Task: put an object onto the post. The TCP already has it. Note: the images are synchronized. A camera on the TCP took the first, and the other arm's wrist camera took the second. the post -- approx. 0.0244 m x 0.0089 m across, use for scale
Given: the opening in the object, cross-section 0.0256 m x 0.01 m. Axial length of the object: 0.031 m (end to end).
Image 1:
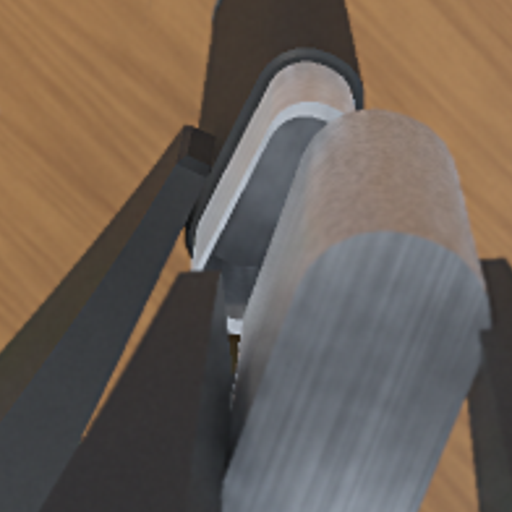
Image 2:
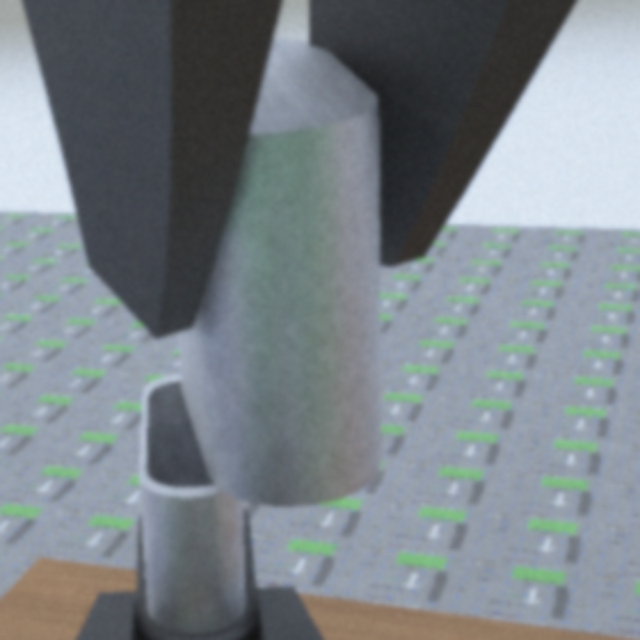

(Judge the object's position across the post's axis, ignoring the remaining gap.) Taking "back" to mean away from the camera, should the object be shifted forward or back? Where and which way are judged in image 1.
forward
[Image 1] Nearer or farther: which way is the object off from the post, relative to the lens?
Farther
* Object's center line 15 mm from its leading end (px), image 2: (267, 268)
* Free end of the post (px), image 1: (273, 220)
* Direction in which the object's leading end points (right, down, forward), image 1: [0.06, -0.27, 0.96]
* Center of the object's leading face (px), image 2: (275, 423)
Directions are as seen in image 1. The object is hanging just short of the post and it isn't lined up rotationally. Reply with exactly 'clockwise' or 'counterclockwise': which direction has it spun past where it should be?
counterclockwise
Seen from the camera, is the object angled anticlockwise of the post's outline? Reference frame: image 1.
Yes
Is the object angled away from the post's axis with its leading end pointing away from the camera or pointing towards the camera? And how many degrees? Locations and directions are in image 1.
0°
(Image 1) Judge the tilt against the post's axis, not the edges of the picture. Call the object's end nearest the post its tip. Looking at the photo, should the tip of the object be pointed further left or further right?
It should be pointed further left.
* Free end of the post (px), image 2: (189, 429)
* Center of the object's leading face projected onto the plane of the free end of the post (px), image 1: (346, 257)
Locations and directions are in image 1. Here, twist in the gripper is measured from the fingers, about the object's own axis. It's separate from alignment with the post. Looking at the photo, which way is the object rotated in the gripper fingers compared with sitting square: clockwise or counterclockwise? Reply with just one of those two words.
clockwise
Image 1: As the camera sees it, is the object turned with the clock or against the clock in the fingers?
with
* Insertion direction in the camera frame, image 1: [0.02, -0.27, 0.96]
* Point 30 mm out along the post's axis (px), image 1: (275, 363)
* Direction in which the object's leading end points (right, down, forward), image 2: [0.11, 0.88, 0.46]
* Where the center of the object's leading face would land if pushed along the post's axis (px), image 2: (275, 428)
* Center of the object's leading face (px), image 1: (347, 259)
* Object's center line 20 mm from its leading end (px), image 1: (350, 352)
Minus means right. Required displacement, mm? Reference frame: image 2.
7.8 mm
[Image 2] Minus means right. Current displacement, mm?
-7.8 mm
